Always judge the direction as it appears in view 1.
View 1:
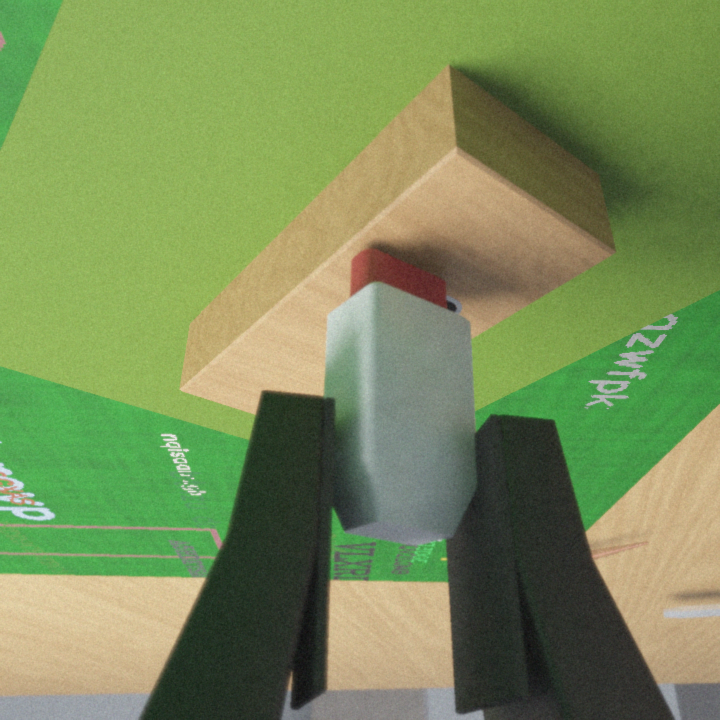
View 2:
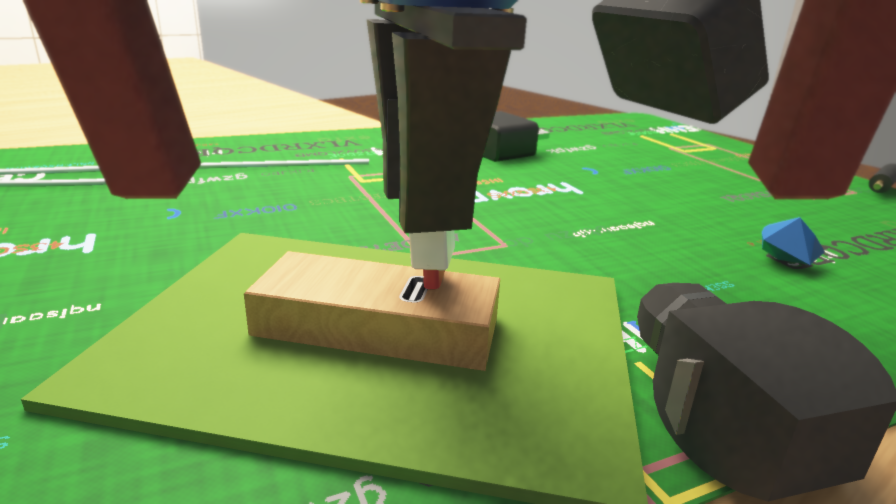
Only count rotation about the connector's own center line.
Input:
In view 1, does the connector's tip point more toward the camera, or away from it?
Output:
Away
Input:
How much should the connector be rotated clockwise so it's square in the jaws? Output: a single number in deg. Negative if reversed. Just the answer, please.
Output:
-24
